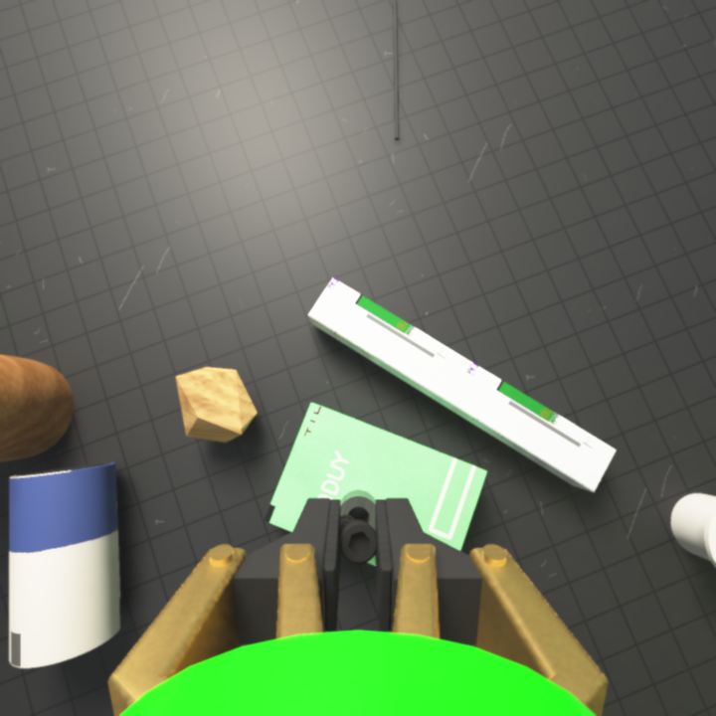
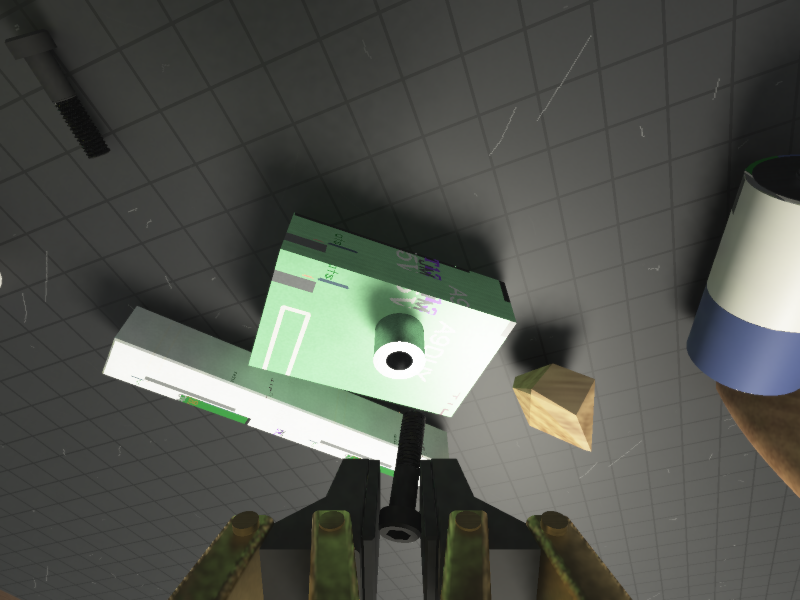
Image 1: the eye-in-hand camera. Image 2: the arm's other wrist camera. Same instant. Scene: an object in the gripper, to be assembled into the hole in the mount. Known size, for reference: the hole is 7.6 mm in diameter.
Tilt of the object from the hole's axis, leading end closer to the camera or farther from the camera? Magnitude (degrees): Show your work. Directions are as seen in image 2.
If it were straight, the object would be seen about 51° from end-on
It's seen about 57° from end-on
Its back end leans 57 - 51 = 6° farther from the camera, so its leading end points closer to the camera
Final answer: closer, 6°
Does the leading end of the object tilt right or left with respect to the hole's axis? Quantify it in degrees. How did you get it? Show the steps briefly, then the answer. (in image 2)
Leading end at [414, 416]
20 mm back along its center line: [404, 493]
If it were straight, that would be at [416, 490]
The difference has a component of 12.5 px left
At about 4.55 px/mm, that's 12.5 / 4.55 = 2.7 mm
Its back end leans asin(2.7 / 20) = 8° that way, so its leading end points right
Final answer: right, 8°
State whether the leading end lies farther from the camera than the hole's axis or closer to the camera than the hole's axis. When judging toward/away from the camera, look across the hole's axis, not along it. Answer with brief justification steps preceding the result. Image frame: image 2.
Image 2: leading end at [414, 416], hole at [399, 360]
Image 1: leading end at [345, 524], hole at [358, 518]
Let g be the gap along the axis, d the offset away from image 2's camera, and s the offset to the right in image 2
s ≈ 3.7 mm
In image 2 it looks 13.9 mm out along the axis: 0.7 g + 0.71 d - 0.01 s = 13.9
In image 1 it looks 1.8 mm out along the axis: 0.22 g - 0.97 d + 0.01 s = 1.8
Solving: g = 17.7 mm, d = 2.2 mm
Final answer: farther
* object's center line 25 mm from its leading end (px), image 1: [357, 540]
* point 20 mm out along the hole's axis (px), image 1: [358, 534]
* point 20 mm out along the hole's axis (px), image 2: [399, 418]
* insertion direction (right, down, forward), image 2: [0.00, -0.61, 0.79]
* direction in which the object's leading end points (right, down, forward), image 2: [0.14, -0.68, 0.72]
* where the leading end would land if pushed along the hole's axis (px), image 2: [412, 366]
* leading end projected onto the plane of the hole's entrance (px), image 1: [347, 511]
